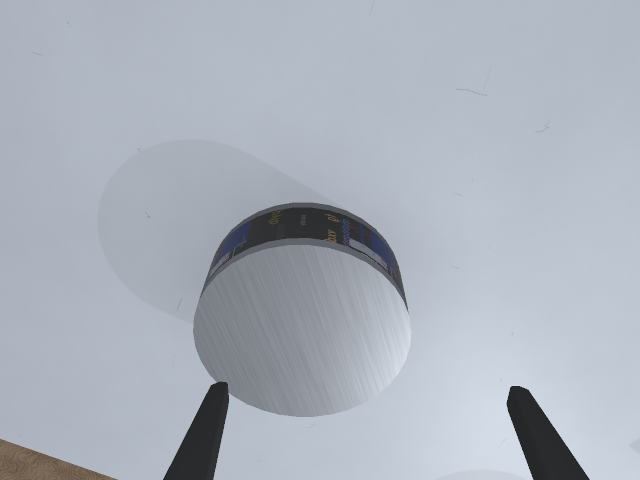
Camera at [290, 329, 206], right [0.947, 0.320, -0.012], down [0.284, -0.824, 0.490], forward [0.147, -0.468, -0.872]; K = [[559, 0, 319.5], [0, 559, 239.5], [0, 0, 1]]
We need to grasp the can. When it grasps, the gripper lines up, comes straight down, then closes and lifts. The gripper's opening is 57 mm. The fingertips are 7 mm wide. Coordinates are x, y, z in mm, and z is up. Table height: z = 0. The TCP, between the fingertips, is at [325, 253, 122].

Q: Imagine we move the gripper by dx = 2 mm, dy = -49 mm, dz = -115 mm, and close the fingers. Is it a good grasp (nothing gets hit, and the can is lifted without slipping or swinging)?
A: No.

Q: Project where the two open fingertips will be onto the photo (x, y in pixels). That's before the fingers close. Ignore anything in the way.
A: [245, 277] and [379, 279]

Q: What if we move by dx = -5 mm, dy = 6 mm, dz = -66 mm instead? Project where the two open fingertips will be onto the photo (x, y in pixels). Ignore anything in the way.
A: [249, 214] and [439, 216]

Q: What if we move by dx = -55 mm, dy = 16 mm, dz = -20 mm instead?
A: [4, 205] and [279, 208]
